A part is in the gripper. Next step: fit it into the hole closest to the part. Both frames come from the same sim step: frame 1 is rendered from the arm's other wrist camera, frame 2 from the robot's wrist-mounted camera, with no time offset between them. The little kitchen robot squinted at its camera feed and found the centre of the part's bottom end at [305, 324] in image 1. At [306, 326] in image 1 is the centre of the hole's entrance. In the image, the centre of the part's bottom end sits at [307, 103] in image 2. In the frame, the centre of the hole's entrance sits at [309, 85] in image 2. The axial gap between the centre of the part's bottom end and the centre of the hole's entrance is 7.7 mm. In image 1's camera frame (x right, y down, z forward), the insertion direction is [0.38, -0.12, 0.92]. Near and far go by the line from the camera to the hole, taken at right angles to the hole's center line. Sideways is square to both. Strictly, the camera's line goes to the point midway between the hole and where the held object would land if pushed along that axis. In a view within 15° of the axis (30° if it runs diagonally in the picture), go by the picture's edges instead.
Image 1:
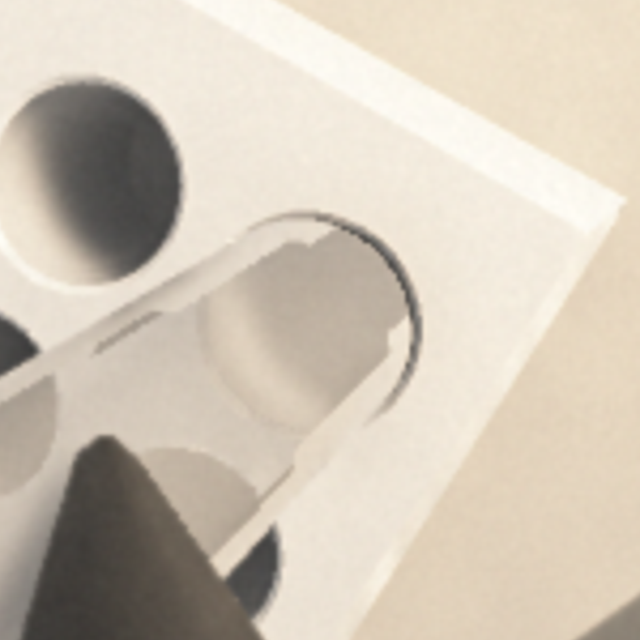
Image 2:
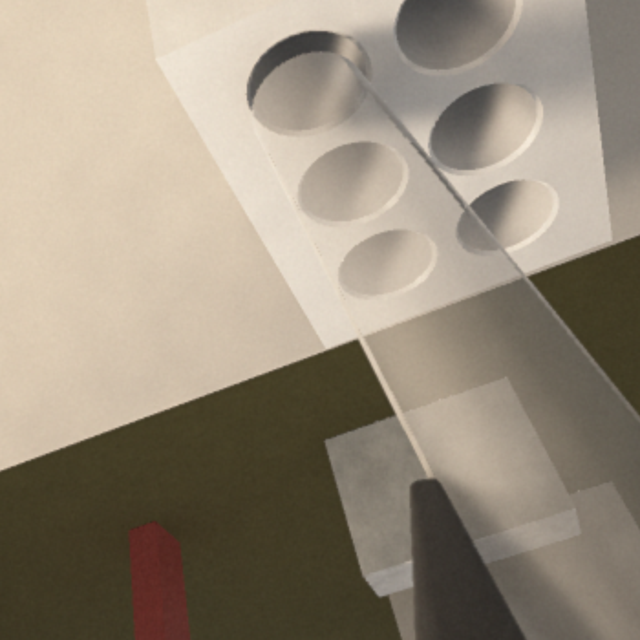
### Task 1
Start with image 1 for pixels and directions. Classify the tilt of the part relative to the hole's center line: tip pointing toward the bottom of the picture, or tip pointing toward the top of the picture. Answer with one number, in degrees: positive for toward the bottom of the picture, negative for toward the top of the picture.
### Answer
-4

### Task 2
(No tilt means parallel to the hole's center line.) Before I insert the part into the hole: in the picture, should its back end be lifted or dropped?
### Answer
Lifted

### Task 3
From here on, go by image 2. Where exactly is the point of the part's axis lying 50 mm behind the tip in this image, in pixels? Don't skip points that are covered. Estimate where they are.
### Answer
[395, 239]

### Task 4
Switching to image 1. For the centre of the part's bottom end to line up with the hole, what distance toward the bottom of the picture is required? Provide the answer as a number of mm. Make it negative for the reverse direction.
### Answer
0

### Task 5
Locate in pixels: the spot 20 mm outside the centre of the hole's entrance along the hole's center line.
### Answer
[267, 346]

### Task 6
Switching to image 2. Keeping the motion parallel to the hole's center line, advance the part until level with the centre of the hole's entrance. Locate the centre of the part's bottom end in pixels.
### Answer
[300, 86]

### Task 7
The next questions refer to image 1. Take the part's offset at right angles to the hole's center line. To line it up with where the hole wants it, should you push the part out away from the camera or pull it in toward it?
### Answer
Push out

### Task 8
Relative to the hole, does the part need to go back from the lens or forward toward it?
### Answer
Back from the lens, 2 mm.

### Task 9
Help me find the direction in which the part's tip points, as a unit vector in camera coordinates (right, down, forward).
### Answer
[0.41, -0.22, 0.89]

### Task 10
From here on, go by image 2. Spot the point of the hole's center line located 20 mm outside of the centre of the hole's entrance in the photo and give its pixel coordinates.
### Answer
[330, 133]

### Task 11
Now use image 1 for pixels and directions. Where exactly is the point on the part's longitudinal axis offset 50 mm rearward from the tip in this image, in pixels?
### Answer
[176, 428]

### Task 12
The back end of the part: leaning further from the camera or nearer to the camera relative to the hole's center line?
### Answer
further

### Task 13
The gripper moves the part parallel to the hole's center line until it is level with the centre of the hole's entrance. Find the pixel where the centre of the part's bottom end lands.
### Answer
[319, 317]

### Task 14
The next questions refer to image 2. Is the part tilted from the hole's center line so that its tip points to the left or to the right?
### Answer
left

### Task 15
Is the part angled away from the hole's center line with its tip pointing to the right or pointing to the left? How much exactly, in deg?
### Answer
left, 6°

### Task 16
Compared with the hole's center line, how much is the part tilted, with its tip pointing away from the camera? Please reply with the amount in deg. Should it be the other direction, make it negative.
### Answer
1
